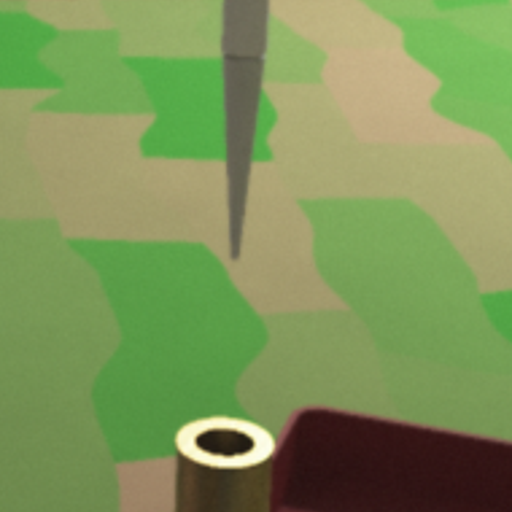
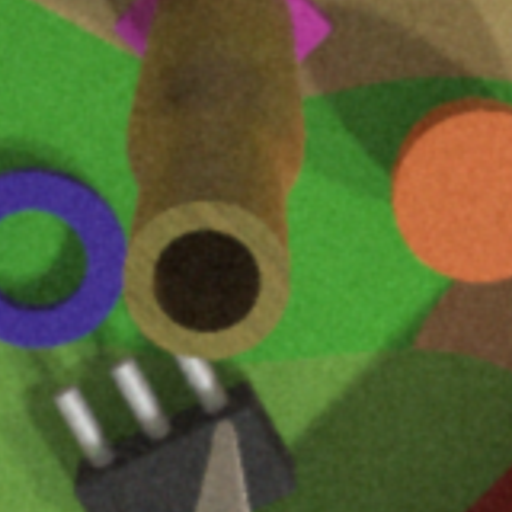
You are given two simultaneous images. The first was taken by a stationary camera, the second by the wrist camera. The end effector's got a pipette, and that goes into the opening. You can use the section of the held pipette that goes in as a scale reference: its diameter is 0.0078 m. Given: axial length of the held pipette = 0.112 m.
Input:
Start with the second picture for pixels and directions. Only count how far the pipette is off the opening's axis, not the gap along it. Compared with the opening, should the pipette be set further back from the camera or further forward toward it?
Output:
Further forward
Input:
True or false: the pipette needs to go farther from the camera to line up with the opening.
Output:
False
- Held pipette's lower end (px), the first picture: (234, 258)
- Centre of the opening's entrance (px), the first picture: (224, 442)
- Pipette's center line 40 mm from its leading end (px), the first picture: (244, 52)
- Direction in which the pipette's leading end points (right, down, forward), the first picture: [-0.01, 0.95, 0.32]
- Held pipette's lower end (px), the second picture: (225, 429)
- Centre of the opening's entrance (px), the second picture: (206, 281)
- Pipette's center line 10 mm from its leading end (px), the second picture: (223, 474)
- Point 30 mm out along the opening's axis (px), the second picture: (199, 384)
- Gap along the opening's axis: 37.0 mm
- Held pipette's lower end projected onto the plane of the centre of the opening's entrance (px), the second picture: (229, 294)
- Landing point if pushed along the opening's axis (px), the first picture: (226, 434)
